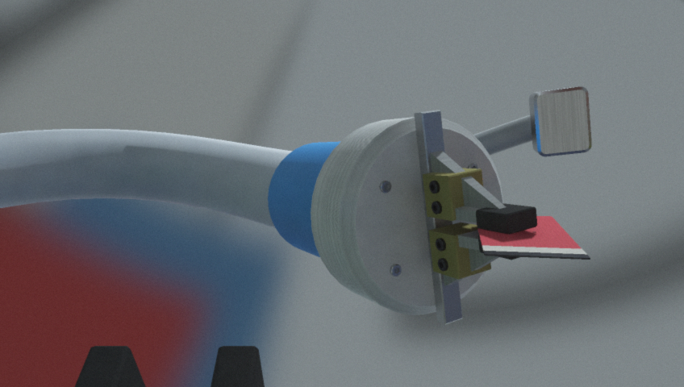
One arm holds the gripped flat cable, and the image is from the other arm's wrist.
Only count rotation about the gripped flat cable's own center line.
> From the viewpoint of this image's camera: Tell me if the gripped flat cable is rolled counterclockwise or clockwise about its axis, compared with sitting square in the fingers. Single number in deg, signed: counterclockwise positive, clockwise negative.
-7.0
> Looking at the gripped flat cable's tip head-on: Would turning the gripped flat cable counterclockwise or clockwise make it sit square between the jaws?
Counterclockwise
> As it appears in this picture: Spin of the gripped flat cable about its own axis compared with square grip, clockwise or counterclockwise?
Clockwise
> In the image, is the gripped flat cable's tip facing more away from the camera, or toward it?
Toward
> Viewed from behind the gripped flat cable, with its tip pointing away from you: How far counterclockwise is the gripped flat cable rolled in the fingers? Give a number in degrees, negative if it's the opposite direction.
7.0
